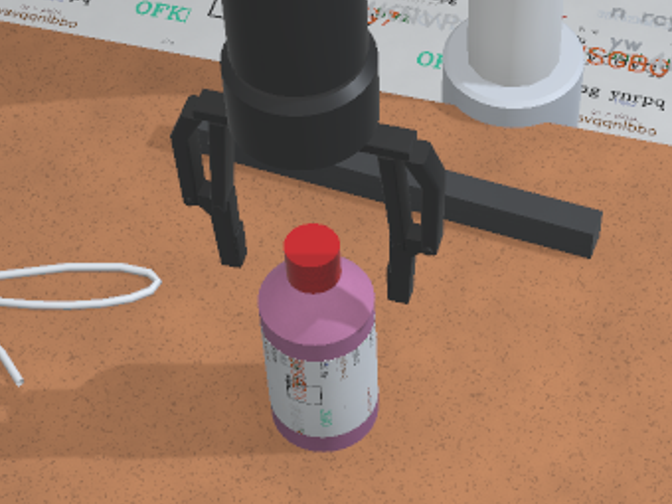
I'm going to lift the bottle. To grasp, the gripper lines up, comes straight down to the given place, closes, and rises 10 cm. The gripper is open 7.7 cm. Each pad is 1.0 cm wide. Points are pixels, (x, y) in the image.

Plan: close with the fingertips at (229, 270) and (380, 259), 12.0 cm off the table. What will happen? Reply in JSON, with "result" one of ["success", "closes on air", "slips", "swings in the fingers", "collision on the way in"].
{"result": "success"}
